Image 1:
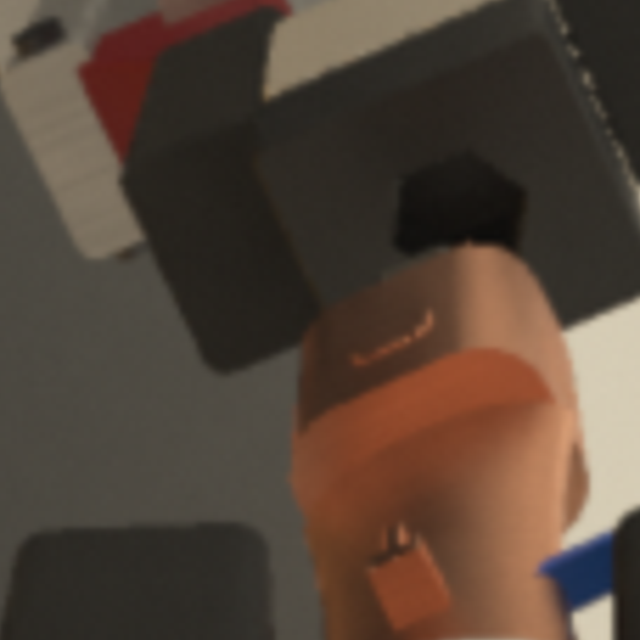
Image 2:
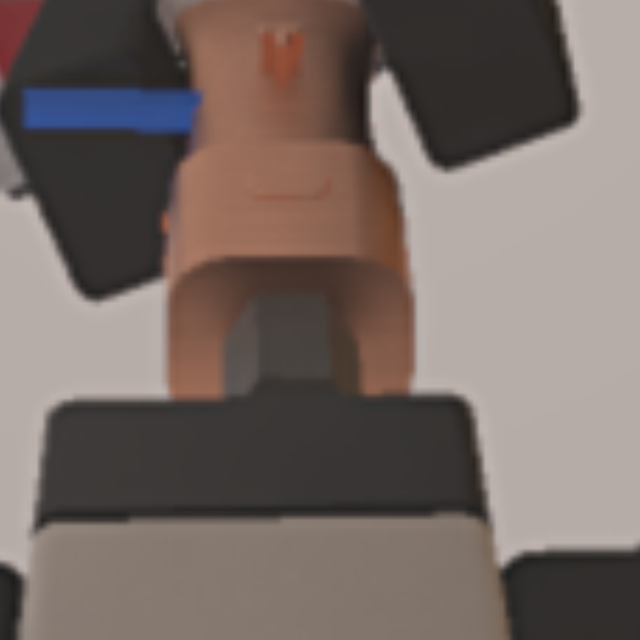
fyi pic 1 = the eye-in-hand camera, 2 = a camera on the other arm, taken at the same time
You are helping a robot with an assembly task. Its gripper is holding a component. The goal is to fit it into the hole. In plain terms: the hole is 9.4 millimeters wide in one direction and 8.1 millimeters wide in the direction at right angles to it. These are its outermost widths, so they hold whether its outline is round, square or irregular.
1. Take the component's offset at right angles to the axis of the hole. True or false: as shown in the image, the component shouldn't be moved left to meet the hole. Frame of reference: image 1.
True

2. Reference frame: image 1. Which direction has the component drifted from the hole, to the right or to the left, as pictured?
It has drifted to the left.

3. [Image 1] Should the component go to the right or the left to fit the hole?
It should go to the right.

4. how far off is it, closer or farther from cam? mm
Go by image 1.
farther, 0.7 mm

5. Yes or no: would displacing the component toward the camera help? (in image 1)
Yes
